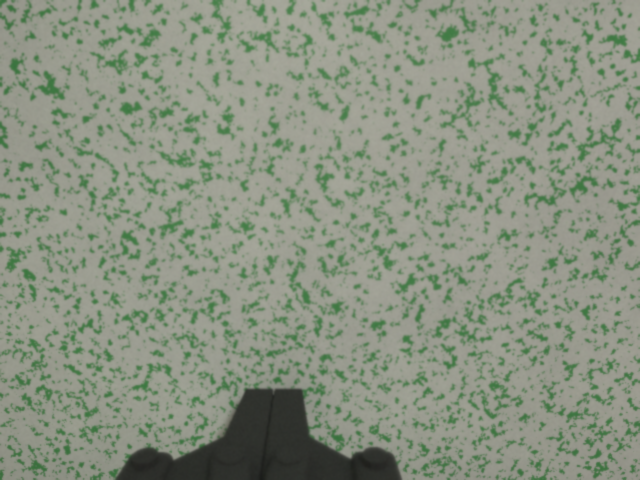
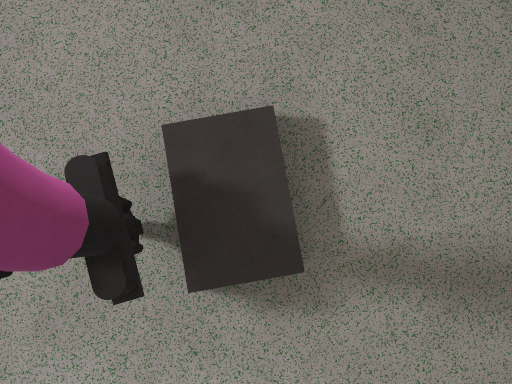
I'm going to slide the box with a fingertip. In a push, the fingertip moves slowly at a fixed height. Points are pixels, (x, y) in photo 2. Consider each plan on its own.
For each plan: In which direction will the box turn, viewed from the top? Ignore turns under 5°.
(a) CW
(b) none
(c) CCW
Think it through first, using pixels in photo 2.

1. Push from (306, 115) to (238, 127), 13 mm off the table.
Center of mass: (232, 198)
Looking along the push, its line passes 67 mm right of the center of mass.
Pushing on the right turns it counterclockwise.
Answer: c

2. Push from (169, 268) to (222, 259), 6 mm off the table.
Center of mass: (232, 198)
Looking along the push, its line passes 54 mm right of the center of mass.
Pushing on the right turns it counterclockwise.
Answer: c
